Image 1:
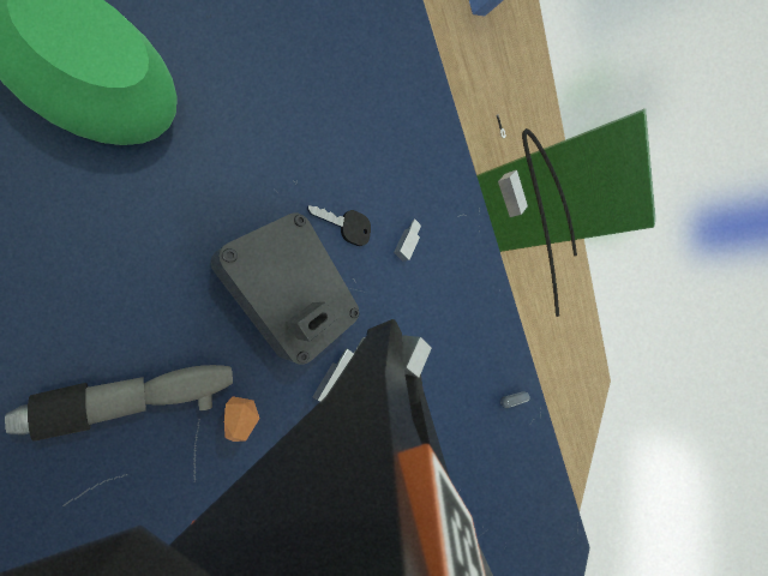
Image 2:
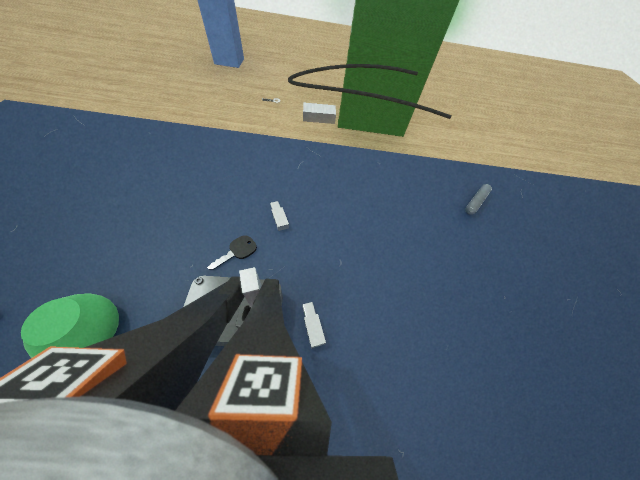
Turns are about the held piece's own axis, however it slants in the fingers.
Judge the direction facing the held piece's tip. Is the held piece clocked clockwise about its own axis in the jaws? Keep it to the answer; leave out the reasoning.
yes
